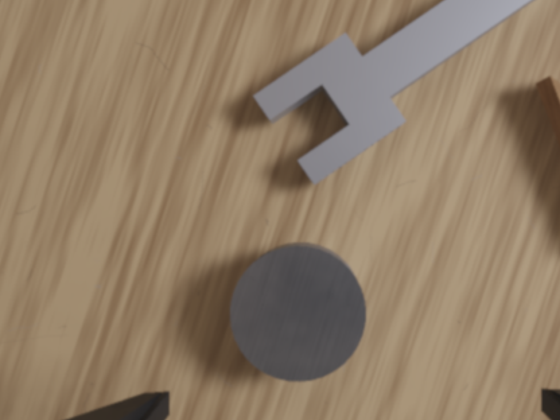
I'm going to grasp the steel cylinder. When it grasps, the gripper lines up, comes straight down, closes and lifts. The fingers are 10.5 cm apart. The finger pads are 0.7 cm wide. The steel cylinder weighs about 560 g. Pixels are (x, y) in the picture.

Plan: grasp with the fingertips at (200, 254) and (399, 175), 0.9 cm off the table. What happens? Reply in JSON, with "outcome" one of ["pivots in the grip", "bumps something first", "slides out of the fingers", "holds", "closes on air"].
{"outcome": "closes on air"}
